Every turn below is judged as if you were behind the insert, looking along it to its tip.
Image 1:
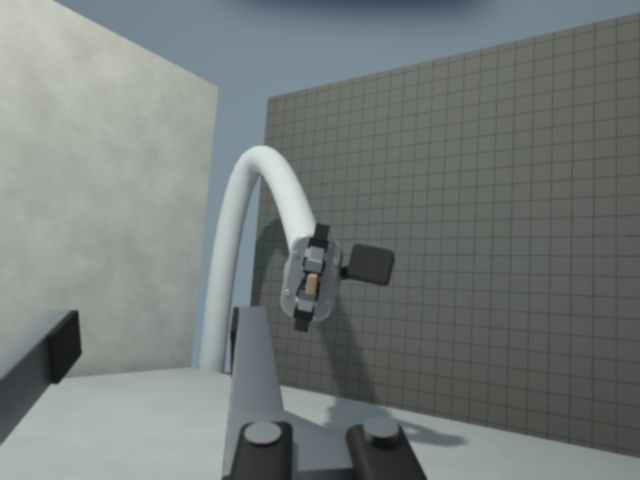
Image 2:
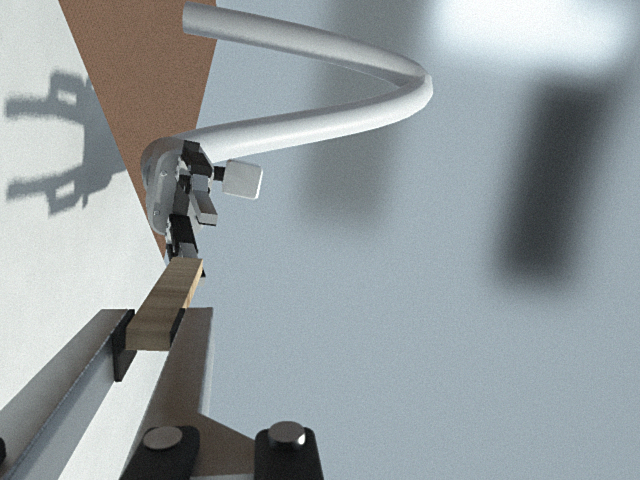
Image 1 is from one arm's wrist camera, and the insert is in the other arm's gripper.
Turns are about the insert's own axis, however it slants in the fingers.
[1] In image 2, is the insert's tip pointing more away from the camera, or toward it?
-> Away
